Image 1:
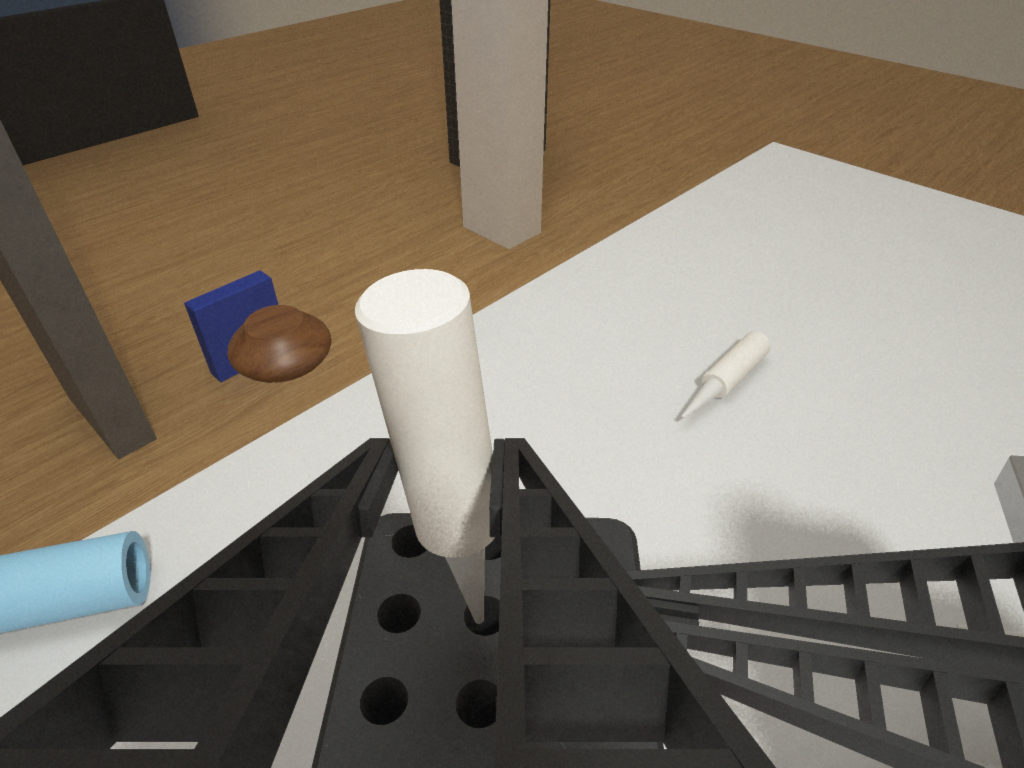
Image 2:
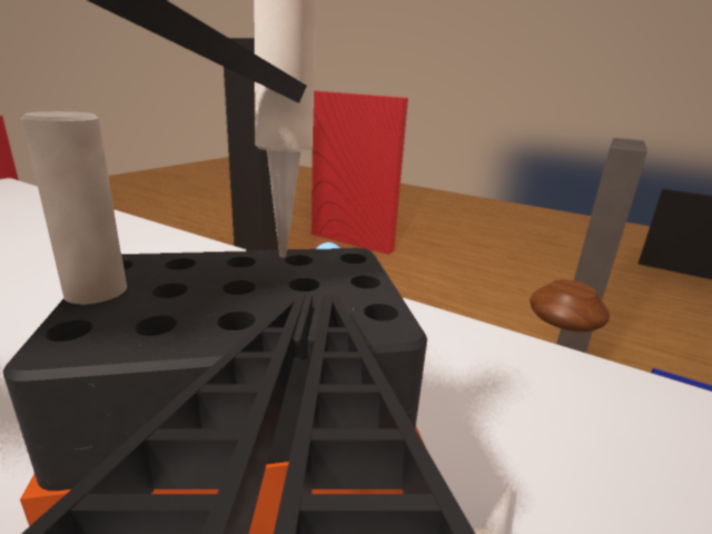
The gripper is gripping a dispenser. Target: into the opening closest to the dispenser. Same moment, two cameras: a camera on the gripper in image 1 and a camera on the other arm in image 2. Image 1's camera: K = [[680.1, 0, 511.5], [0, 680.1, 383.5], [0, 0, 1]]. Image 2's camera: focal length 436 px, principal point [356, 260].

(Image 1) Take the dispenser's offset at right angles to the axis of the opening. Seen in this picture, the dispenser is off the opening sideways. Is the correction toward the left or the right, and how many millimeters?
Toward the right, 1.7 mm
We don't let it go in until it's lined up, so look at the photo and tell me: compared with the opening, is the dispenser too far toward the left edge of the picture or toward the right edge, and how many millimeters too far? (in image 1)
Toward the left edge, 1.7 mm
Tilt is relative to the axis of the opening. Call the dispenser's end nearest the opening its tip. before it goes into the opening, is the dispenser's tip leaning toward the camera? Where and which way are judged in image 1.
yes
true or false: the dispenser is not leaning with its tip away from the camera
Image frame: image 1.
true
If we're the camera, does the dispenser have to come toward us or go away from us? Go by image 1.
away from us
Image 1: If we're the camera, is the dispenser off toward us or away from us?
toward us
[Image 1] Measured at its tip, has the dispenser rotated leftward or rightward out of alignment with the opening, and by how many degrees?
Rightward, 5°
